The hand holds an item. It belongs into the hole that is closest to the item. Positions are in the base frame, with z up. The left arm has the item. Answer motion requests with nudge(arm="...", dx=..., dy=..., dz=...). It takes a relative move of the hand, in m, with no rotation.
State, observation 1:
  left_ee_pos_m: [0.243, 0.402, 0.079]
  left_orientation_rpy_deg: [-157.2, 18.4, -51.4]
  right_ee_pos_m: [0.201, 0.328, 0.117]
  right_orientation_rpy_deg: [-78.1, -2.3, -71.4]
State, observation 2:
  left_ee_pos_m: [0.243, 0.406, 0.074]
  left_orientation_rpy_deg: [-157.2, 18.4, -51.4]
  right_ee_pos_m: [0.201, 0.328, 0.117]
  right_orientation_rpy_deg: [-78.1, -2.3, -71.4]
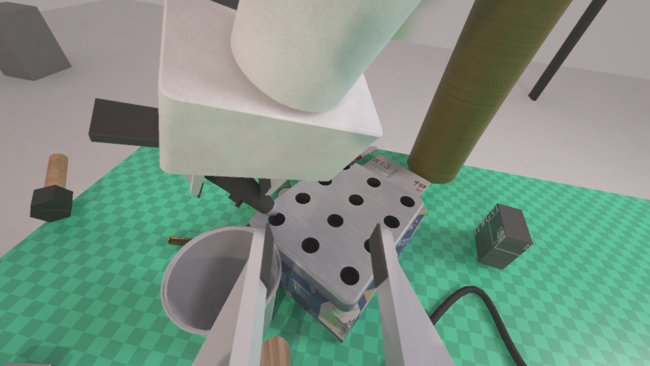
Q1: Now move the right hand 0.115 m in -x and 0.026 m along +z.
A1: nudge(arm="right", dx=-0.115, dy=0.000, dz=0.026)
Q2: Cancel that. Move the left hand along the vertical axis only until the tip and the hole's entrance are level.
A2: nudge(arm="left", dx=0.000, dy=0.000, dz=-0.002)
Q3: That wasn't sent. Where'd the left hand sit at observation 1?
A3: [0.243, 0.402, 0.079]
